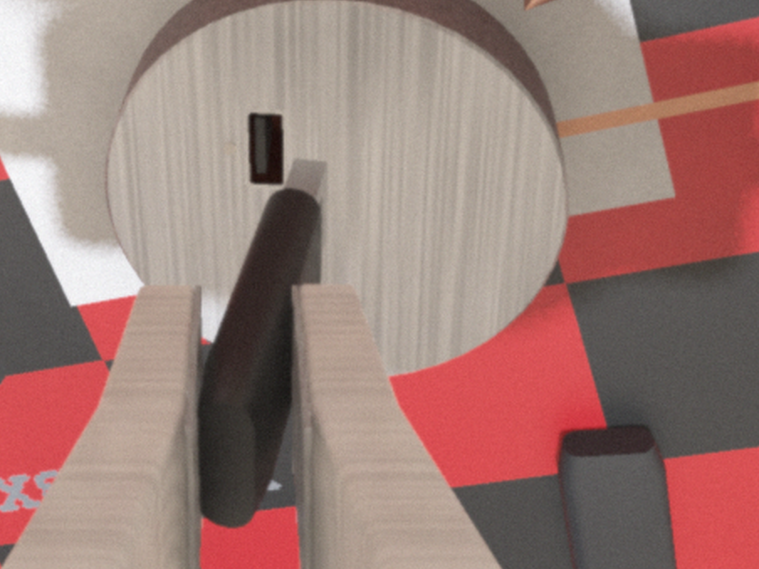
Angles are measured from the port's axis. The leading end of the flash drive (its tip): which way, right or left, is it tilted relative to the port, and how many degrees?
Right, 6°
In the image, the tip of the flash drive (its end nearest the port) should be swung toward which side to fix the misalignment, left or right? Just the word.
left
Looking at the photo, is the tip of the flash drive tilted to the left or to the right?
To the right.
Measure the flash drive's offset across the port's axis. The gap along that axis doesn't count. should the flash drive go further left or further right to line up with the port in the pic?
further left
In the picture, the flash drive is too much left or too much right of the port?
Too much right
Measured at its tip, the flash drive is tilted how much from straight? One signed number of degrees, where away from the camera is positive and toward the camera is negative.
+5°
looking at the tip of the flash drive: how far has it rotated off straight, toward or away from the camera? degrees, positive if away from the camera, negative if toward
+5°
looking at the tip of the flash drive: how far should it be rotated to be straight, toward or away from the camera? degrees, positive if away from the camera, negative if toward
-5°
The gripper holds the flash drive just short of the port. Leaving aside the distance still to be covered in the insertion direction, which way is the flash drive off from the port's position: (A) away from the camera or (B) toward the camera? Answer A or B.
B
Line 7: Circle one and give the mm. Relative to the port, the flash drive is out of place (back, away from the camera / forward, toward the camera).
Forward, toward the camera, 5.6 mm
